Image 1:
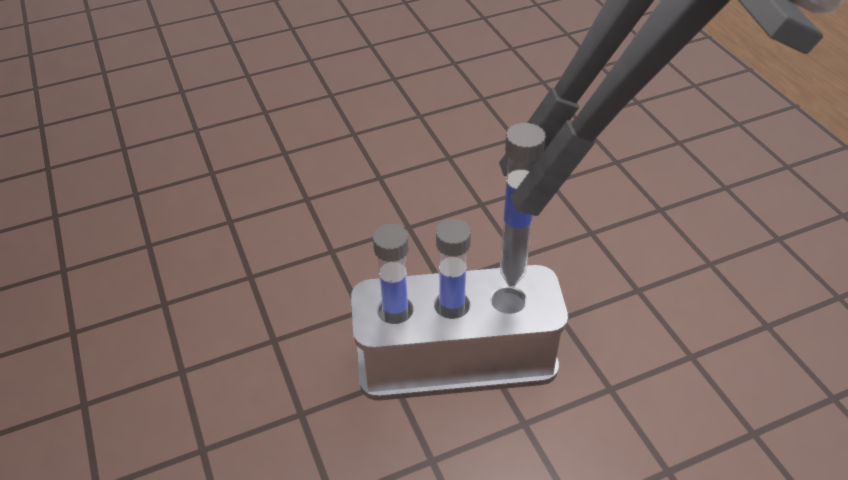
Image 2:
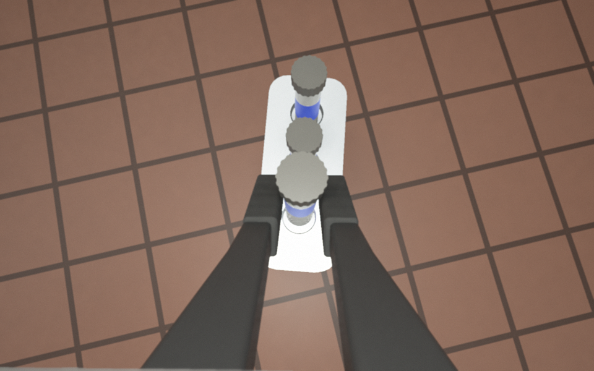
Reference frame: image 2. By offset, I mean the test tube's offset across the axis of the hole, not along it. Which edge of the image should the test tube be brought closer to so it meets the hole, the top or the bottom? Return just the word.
top
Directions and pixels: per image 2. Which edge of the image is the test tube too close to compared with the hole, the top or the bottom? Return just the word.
bottom
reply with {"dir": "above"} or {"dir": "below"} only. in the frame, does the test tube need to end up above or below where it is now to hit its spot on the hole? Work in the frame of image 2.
{"dir": "above"}
